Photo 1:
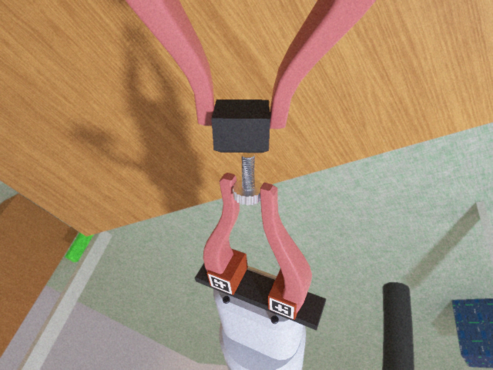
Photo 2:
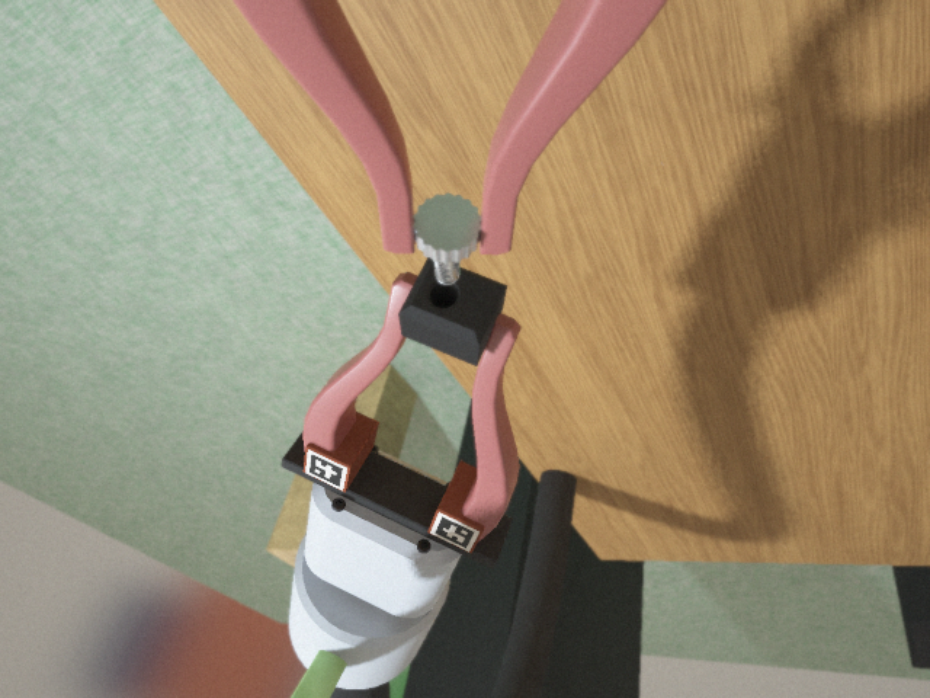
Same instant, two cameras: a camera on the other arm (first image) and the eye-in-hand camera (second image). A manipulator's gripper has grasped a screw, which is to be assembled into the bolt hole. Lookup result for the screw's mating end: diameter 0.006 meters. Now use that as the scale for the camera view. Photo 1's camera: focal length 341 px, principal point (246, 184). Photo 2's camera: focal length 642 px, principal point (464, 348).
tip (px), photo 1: (248, 154)
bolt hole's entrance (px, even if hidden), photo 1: (247, 145)
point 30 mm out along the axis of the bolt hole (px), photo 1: (247, 201)
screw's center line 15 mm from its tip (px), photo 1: (248, 182)
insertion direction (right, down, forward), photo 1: [0.00, -0.81, -0.59]
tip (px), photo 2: (447, 274)
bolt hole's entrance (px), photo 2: (443, 294)
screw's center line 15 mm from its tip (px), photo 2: (447, 241)
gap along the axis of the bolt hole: 5.8 mm
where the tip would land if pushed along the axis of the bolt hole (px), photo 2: (447, 286)
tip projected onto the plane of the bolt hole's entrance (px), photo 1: (248, 142)

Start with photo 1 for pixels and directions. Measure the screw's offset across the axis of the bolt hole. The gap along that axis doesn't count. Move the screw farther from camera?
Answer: No

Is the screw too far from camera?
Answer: Yes
